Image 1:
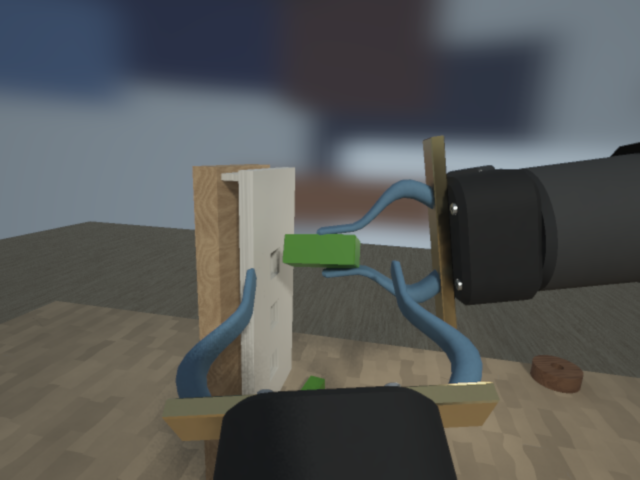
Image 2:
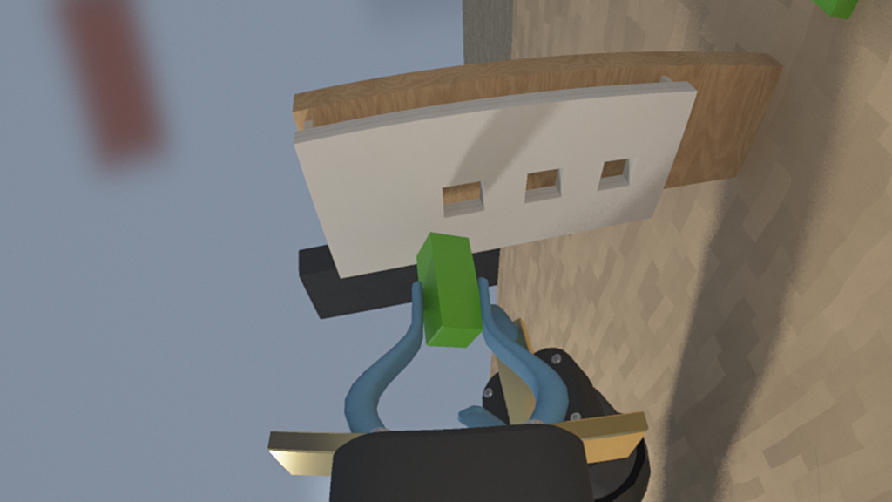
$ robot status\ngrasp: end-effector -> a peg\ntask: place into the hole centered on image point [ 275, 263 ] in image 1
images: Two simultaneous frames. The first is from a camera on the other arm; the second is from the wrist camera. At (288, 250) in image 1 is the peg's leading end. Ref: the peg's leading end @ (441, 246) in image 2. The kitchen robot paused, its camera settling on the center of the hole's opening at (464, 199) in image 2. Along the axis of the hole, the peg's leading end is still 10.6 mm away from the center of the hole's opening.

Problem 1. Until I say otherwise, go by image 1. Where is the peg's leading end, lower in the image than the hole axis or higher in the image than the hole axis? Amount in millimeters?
Higher, 7.4 mm

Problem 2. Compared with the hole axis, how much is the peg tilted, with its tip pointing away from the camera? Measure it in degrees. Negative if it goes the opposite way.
5

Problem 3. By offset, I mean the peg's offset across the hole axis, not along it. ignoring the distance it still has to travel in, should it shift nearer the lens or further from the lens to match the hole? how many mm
further from the lens, 13.3 mm

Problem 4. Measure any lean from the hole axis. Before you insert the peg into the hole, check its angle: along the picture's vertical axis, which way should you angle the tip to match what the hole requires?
Up

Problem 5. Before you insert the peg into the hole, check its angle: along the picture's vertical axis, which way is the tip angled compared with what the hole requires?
Down

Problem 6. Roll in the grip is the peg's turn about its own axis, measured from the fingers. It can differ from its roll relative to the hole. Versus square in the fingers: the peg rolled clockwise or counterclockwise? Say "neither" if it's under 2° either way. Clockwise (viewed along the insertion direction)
Clockwise

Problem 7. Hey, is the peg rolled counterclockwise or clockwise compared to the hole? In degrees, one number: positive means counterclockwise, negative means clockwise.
-24

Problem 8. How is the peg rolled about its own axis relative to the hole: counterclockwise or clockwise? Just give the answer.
Clockwise

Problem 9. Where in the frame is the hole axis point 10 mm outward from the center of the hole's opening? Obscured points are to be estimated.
(292, 265)

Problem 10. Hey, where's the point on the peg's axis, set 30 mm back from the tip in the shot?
(344, 251)

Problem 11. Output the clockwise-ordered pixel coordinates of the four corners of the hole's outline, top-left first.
(270, 253), (279, 246), (279, 272), (270, 280)

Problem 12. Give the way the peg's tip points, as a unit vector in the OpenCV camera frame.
[-0.96, -0.01, 0.27]

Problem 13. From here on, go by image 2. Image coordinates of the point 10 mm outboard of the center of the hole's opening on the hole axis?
(470, 219)

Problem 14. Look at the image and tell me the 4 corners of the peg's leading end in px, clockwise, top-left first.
(430, 231), (466, 237), (451, 259), (417, 254)

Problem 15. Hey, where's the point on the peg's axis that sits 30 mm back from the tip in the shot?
(452, 320)

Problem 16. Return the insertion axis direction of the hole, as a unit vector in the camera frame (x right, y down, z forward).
[-0.21, -0.75, 0.63]

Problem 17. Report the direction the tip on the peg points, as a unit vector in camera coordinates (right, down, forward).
[-0.12, -0.80, 0.58]

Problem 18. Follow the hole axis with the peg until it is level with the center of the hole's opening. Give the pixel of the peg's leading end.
(436, 224)

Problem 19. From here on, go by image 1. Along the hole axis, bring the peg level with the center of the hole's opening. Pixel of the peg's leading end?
(268, 249)
